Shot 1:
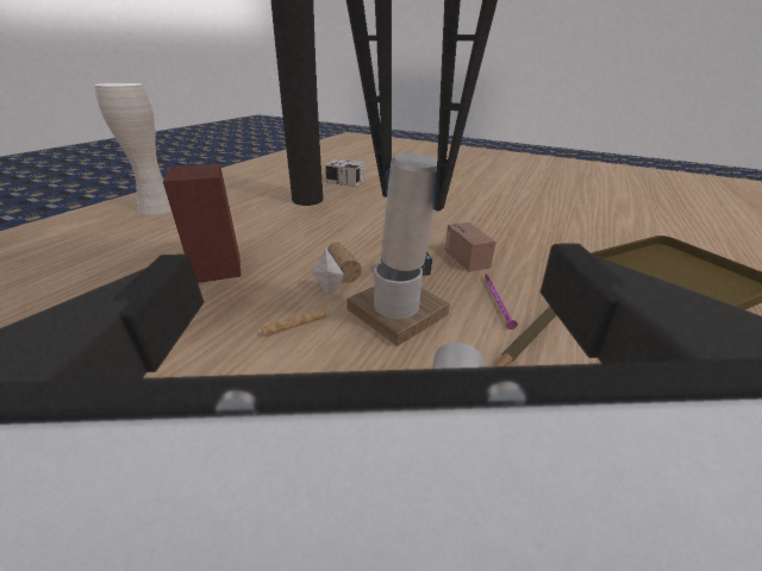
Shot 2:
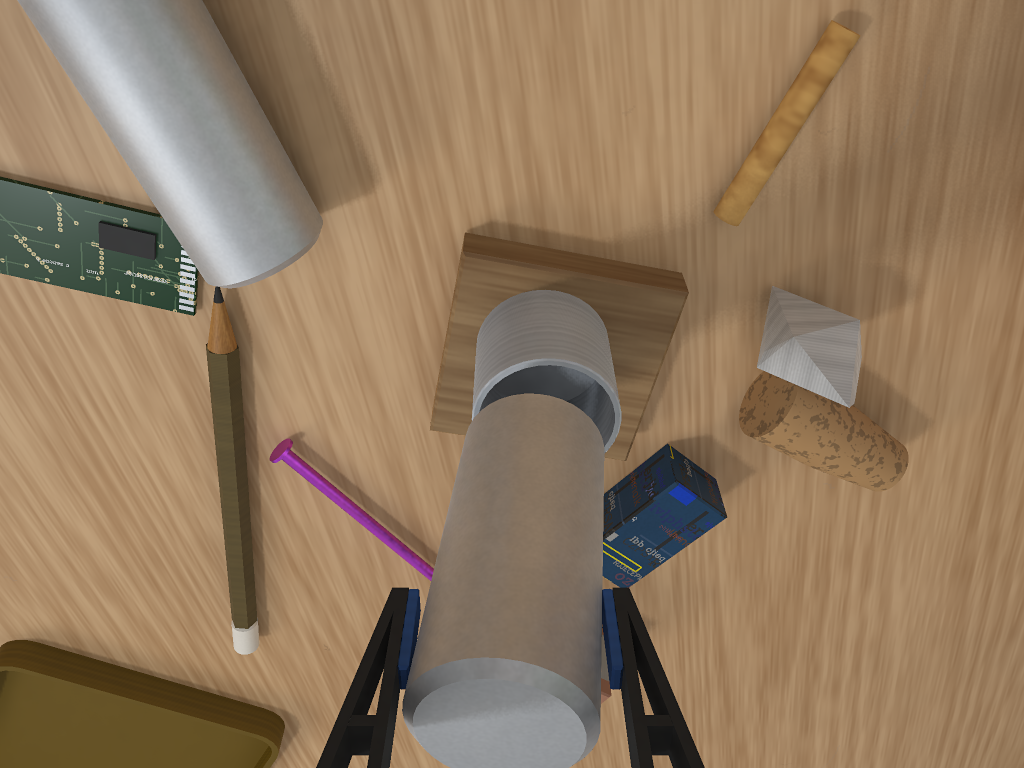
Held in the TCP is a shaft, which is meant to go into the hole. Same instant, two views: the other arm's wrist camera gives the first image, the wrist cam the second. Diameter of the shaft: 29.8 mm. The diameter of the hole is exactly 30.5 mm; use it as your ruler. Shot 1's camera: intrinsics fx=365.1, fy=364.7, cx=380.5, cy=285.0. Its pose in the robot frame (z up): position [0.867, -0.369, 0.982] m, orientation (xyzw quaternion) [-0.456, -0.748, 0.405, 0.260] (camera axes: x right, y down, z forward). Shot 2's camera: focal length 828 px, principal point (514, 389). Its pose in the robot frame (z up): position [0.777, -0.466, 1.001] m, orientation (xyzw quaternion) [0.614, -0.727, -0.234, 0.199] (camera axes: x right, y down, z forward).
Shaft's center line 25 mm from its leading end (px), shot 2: (524, 527)
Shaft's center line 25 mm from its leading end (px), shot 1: (407, 227)
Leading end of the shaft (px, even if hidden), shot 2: (534, 445)
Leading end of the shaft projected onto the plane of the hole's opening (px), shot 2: (534, 421)
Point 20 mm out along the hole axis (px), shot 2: (550, 482)
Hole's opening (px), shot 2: (546, 421)
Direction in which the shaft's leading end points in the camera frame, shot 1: [-0.09, 0.80, 0.59]
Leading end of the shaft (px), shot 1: (402, 260)
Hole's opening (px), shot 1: (398, 269)
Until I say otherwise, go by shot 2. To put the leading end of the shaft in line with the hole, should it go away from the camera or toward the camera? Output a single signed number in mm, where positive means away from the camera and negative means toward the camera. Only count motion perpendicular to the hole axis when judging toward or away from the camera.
+0.3
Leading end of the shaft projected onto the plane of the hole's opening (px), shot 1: (401, 271)
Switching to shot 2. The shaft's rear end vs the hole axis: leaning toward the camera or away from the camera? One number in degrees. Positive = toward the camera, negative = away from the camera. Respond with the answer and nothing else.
+1
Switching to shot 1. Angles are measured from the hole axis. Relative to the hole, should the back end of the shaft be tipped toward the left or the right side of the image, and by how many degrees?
Toward the left side, 4 degrees
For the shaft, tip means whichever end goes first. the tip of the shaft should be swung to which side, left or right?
right
